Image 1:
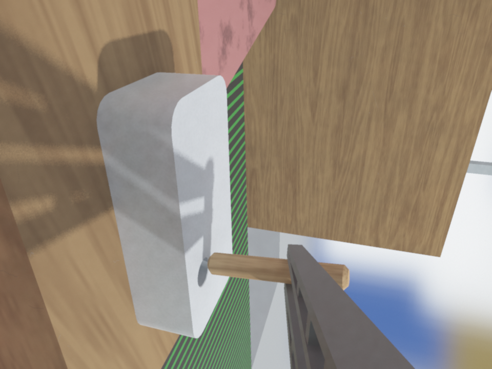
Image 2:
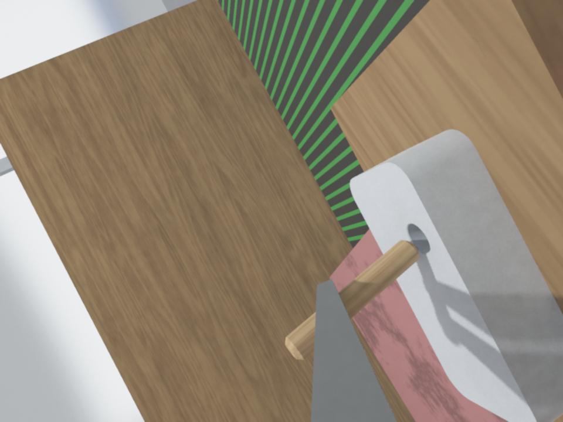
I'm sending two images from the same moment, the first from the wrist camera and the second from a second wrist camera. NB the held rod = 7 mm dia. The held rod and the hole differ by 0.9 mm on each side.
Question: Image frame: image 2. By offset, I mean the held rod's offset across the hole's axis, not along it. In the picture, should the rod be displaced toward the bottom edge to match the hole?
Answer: No
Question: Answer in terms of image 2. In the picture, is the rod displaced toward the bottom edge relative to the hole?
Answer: Yes
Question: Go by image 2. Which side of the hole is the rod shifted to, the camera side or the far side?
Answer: The far side, 3.1 mm.
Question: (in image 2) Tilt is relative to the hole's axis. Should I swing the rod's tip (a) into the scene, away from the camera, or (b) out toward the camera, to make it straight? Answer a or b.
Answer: b
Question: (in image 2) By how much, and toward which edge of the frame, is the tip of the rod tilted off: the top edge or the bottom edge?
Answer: 9° toward the top edge
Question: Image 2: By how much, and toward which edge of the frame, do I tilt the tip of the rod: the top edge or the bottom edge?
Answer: 9° toward the bottom edge
